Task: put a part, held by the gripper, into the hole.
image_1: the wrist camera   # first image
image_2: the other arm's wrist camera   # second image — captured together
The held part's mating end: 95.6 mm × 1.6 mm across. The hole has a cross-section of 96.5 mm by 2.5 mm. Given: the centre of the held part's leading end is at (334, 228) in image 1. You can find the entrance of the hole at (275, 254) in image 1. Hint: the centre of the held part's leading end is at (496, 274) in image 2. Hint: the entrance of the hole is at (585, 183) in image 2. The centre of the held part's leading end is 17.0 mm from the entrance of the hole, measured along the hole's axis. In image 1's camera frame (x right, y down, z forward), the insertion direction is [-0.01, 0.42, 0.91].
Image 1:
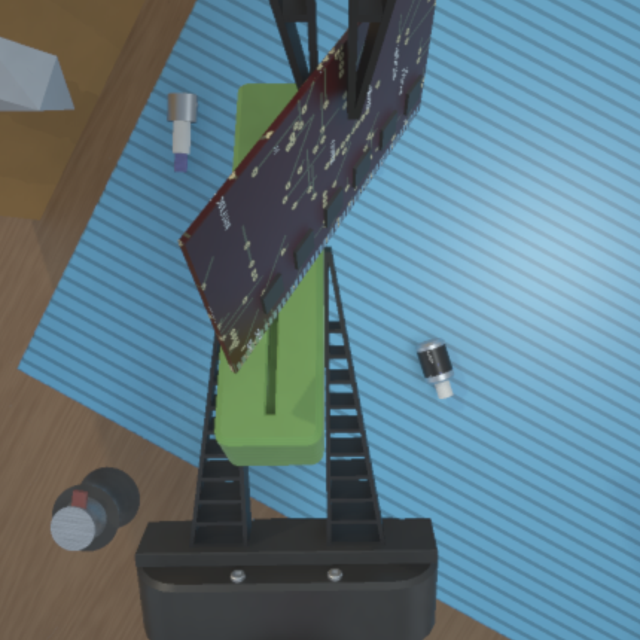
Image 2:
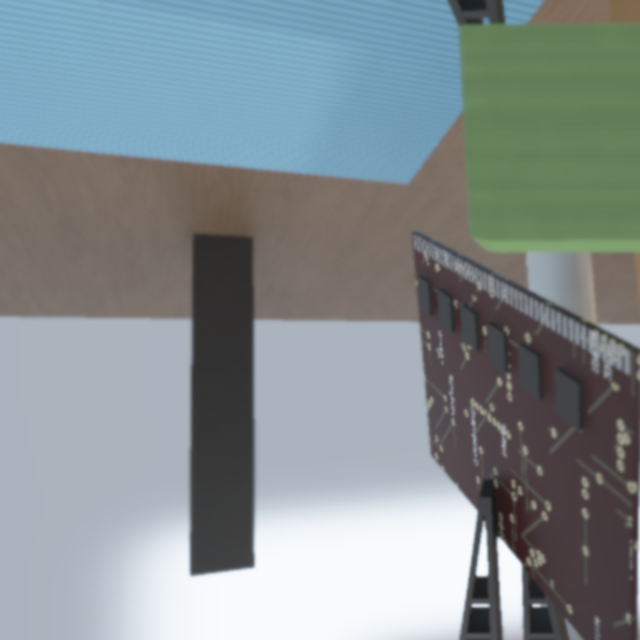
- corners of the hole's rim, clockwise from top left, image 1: (276, 128), (283, 128), (275, 408), (265, 408)
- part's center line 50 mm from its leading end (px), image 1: (332, 98)
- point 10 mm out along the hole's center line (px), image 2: (585, 236)
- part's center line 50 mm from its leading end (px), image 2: (507, 499)
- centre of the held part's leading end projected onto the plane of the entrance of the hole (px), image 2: (492, 185)
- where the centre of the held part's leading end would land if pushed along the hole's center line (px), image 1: (334, 260)

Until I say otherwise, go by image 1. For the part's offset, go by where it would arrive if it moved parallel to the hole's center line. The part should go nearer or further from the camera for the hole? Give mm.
Further, 3.4 mm.

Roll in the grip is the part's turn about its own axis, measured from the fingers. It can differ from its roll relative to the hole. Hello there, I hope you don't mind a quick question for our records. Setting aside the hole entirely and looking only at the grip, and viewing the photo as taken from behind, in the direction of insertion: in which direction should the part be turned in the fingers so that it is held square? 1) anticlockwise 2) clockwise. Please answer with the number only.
1

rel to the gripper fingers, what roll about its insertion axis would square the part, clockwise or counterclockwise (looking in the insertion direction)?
counterclockwise

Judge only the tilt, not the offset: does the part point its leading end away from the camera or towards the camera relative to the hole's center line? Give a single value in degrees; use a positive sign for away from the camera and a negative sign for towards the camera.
0

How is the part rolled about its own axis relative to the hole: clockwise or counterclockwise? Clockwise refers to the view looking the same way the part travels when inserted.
clockwise

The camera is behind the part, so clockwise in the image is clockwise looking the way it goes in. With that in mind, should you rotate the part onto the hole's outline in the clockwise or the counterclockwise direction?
Rotate it in the counterclockwise direction.
